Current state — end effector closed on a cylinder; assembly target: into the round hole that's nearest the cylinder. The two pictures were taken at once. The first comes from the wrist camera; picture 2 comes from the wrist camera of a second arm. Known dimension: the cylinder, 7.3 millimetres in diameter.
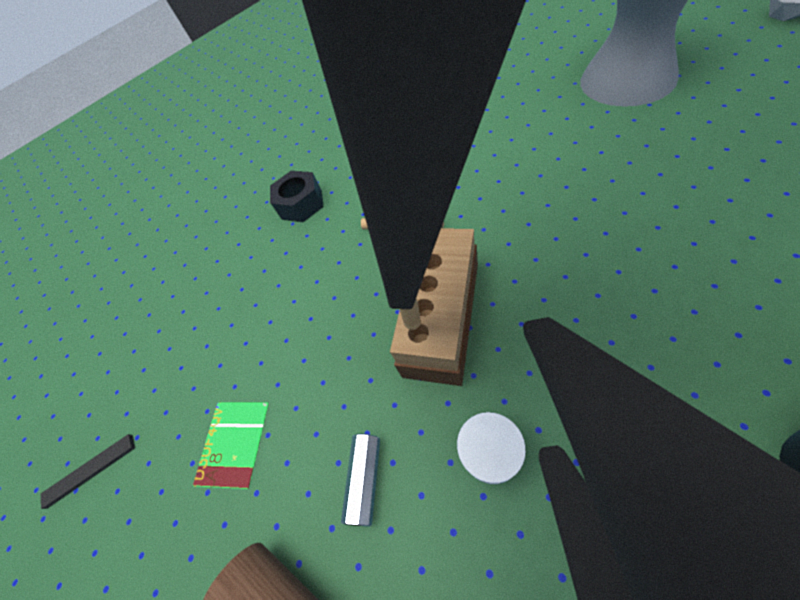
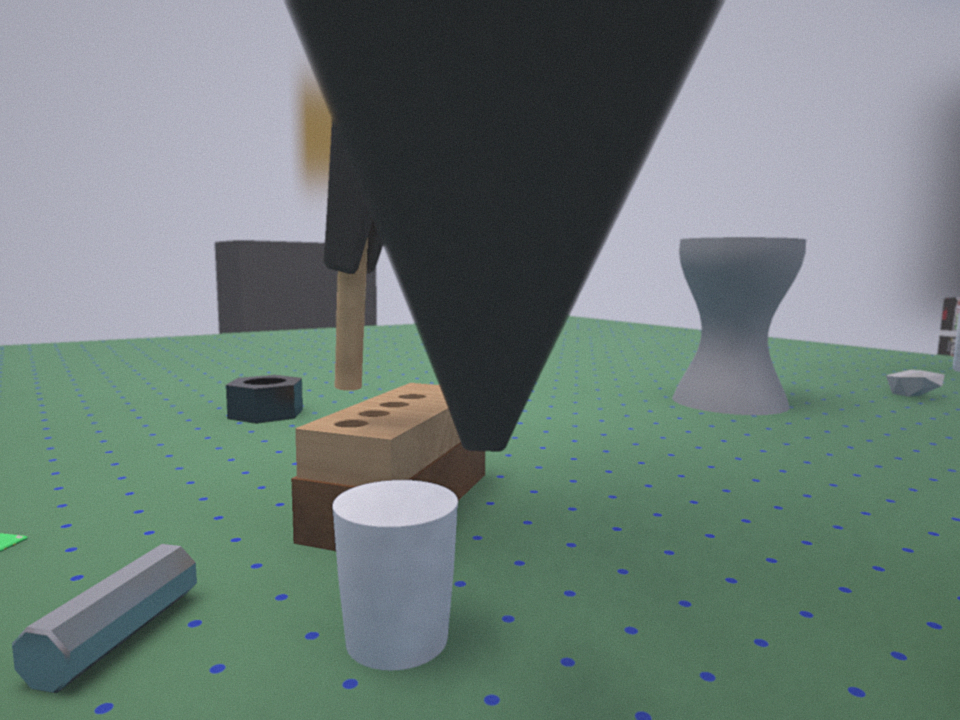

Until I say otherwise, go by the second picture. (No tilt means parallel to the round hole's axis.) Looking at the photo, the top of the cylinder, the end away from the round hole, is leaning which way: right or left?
right
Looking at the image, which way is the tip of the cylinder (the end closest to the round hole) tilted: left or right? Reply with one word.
left
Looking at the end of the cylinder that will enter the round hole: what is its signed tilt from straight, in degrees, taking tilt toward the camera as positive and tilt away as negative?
-6°
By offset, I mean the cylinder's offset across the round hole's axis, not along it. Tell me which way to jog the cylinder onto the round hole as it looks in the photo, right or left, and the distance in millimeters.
Right, 1 millimeter
